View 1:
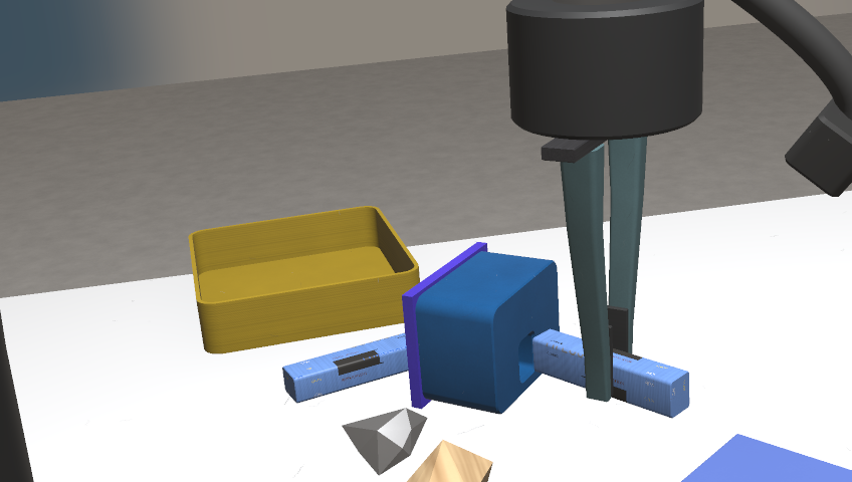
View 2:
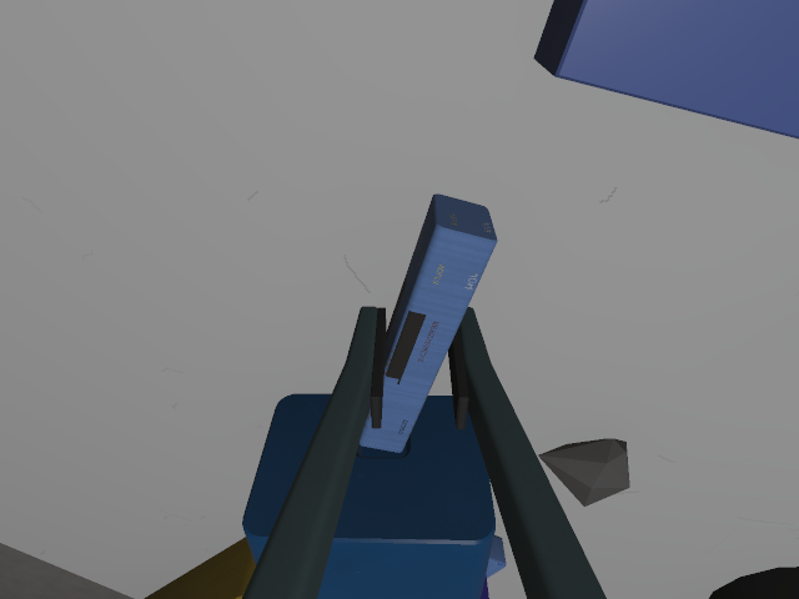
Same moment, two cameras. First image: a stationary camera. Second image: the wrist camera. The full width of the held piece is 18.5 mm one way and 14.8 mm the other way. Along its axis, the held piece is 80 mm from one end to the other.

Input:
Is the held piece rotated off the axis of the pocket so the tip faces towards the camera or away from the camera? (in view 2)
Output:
away
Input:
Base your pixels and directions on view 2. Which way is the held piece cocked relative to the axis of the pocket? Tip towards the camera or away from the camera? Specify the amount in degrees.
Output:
away, 2°
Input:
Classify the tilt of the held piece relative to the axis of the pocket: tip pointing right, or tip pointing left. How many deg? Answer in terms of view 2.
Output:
left, 15°
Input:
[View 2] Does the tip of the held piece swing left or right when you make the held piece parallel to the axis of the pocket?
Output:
right
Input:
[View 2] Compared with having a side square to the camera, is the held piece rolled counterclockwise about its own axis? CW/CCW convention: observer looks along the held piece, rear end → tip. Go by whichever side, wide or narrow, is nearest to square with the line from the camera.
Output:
yes
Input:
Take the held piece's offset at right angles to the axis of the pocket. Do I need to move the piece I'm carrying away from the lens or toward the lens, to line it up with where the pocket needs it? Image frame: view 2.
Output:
I need to move it away from the lens.
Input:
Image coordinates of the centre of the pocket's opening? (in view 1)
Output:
(527, 356)
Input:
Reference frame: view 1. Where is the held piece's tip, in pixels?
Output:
(542, 349)
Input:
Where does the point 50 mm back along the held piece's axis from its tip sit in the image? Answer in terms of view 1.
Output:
(625, 376)
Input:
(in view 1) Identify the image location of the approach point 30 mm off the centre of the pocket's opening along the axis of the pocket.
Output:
(583, 366)
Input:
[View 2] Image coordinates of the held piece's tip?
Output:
(381, 426)
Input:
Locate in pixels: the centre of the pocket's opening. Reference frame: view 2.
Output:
(382, 430)
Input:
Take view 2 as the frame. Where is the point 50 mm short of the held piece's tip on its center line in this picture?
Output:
(426, 311)
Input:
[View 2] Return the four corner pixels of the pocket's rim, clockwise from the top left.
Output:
(361, 407), (406, 408), (406, 455), (356, 454)
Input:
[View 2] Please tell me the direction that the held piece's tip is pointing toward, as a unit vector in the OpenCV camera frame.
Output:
[-0.27, 0.77, 0.57]
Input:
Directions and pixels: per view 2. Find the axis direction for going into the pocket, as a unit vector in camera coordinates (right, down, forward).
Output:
[0.00, 0.81, 0.58]
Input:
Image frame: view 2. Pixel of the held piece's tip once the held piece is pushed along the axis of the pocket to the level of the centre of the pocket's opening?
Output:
(382, 443)
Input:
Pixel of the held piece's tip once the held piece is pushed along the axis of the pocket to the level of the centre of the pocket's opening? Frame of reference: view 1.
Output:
(527, 347)
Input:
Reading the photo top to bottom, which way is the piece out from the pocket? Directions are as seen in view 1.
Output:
Toward the top
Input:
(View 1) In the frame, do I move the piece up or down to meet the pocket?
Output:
down
